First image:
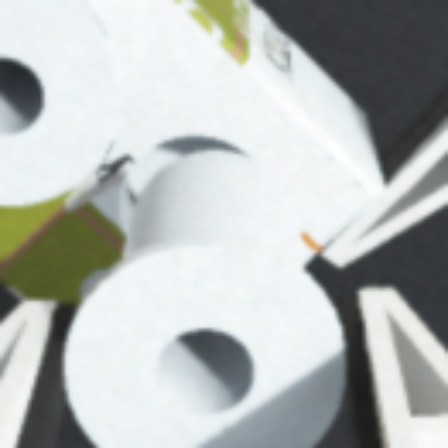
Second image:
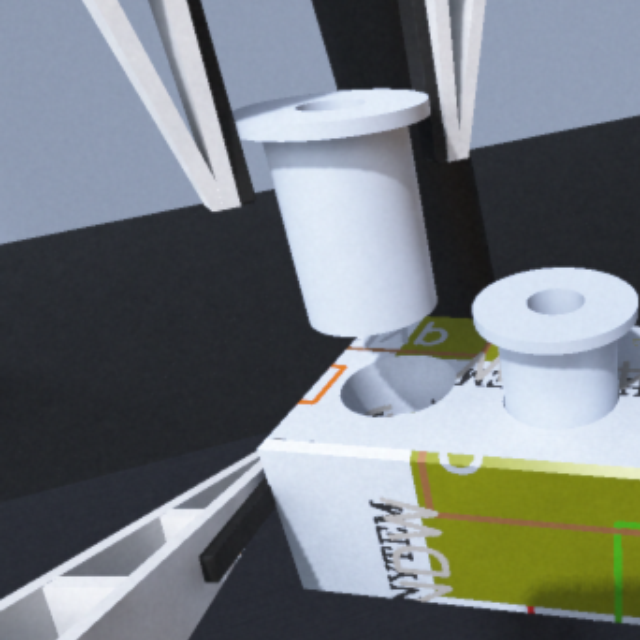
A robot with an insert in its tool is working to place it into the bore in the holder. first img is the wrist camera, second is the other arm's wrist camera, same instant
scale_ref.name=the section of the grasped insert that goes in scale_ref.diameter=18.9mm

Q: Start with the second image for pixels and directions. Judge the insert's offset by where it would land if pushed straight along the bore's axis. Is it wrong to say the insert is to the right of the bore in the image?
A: Yes
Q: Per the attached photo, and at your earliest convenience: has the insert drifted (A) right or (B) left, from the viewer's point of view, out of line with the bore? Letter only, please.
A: B
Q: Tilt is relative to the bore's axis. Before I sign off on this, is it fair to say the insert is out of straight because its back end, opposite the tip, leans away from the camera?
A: Yes
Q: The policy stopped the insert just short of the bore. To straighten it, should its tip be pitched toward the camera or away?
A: Its tip should be pitched away from the camera.
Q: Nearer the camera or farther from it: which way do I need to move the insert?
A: Farther from it.
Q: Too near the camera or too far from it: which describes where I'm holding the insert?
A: Too near the camera.
